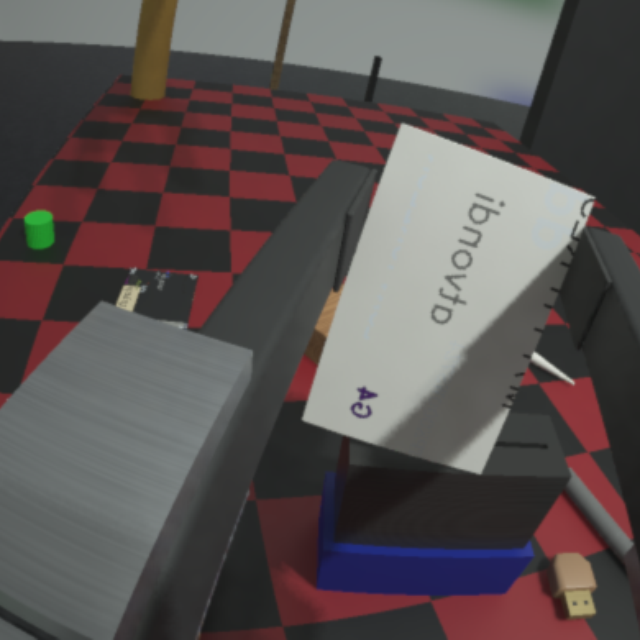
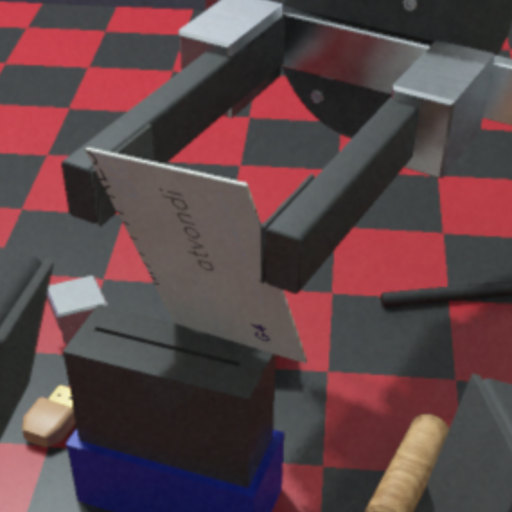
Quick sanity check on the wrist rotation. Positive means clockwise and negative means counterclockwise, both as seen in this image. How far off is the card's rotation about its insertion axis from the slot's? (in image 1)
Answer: 9°
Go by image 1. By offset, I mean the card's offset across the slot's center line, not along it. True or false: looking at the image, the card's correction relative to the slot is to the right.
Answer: True
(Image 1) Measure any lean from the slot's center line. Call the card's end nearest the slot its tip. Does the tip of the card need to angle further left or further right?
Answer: Further right
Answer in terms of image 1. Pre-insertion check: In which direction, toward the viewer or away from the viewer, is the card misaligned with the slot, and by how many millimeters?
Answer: Toward the viewer, 16.0 mm
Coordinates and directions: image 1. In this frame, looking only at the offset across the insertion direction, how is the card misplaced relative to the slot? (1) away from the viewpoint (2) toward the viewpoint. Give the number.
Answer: 2
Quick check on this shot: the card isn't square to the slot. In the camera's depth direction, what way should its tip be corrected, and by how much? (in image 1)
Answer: Away from the camera, 19°
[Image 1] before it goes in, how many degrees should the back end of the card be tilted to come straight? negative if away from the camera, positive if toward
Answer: +19°
